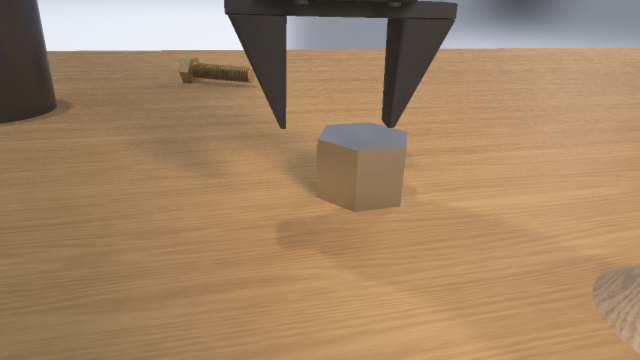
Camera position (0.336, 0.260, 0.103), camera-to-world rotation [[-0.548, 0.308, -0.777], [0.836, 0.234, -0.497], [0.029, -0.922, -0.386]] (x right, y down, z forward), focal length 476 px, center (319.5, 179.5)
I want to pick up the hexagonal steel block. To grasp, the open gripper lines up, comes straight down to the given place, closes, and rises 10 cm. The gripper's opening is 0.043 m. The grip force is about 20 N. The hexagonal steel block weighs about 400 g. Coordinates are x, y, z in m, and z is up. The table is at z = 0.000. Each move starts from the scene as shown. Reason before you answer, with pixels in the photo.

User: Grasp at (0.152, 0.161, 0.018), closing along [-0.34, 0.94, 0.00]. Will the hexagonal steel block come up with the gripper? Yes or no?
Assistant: Open fingertips: (308, 171) and (398, 182)
Their height above the table: 0.018 m
Way in: clear.
The fingers overlap it by 0.013 m from their tips.
They meet a corner or a slope.
That's too steep for friction to hold.
Answer: No

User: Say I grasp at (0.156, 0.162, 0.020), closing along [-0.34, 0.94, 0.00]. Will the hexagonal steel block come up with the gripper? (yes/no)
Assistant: Open fingertips: (305, 169) and (397, 180)
Their height above the table: 0.020 m
Way in: clear.
The fingers overlap it by 0.011 m from their tips.
They meet a corner or a slope.
That's too steep for friction to hold.
Answer: no
